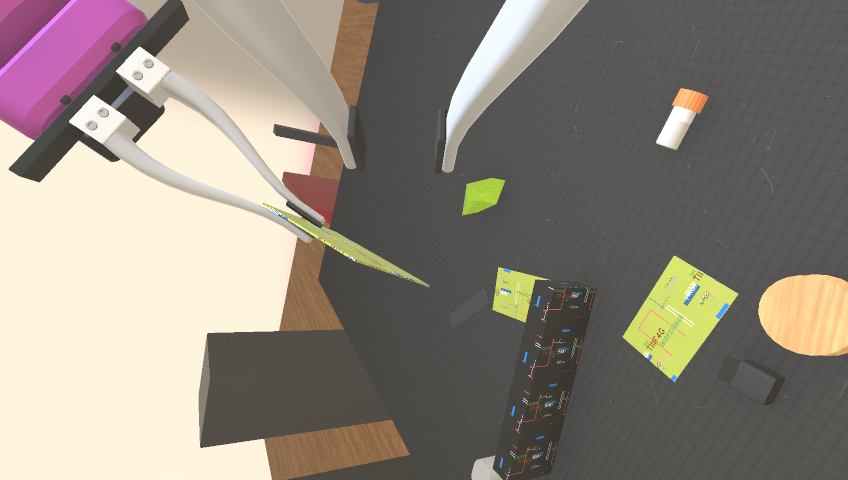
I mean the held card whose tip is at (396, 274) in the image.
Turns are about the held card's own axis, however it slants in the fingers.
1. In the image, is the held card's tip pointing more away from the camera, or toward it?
Toward
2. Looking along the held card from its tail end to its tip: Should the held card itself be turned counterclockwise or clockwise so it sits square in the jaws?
Counterclockwise
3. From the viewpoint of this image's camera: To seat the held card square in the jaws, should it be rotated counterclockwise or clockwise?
Clockwise
